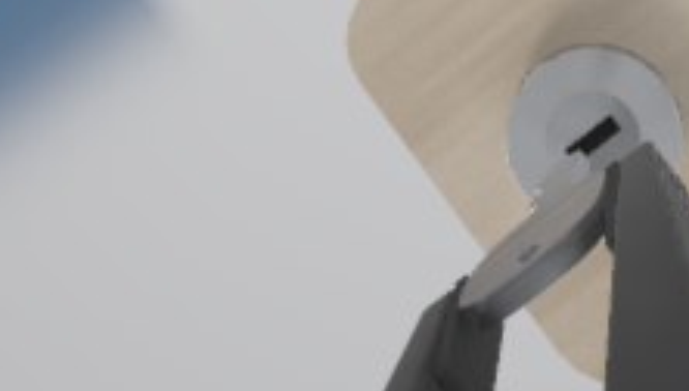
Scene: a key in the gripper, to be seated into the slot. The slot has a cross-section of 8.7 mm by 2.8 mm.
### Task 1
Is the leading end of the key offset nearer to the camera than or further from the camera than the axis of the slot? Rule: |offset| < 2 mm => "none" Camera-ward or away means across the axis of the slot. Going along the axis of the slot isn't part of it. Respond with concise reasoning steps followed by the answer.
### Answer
Tip at (564, 168), slot at (593, 139)
Gap along the axis ≈ 5.0 mm
Pushed straight in, it lands at (567, 158)
Its miss has a component of 24.9 px further from the camera
Scale that way ≈ 6.91 px/mm
Offset = 24.9 / 6.91 = 3.6 mm
=> Further
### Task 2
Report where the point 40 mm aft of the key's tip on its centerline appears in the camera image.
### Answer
(533, 273)
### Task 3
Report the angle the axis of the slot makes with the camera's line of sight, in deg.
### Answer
16°
